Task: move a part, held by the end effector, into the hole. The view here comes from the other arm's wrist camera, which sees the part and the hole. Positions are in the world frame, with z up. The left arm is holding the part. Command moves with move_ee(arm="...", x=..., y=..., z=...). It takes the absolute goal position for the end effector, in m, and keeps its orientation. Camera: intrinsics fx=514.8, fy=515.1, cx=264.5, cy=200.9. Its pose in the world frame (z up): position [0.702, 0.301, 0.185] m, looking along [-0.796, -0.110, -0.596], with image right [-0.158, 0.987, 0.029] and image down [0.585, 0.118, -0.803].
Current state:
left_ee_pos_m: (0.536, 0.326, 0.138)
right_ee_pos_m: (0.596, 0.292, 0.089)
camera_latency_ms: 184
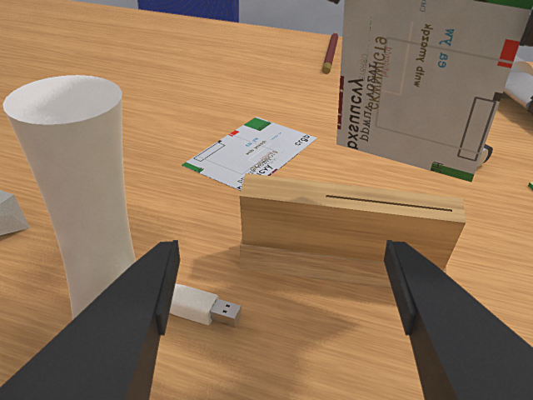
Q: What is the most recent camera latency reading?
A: 184 ms
